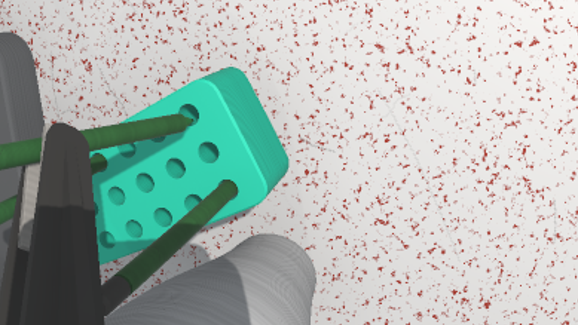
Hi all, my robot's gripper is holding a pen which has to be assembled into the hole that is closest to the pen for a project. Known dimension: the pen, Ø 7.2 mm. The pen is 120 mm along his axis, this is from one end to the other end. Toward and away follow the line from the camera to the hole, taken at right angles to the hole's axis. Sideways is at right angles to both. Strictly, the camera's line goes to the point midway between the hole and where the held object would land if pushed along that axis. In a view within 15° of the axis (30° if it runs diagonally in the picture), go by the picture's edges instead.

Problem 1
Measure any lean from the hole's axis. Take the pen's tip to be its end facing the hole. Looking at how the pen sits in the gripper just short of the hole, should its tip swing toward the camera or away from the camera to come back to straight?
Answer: Its tip should swing 8.8° away from the camera.
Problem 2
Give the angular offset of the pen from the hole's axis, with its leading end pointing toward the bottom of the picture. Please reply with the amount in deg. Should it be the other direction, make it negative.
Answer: 10.7
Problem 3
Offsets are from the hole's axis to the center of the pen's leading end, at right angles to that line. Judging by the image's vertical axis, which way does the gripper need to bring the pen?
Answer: Up
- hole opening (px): (188, 114)
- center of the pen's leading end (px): (193, 120)
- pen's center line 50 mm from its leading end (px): (101, 137)
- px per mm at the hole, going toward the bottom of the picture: 2.6
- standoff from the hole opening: 1 mm
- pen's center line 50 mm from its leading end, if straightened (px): (129, 155)
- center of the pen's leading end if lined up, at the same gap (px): (187, 115)
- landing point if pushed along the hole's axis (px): (194, 119)
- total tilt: 13.8°
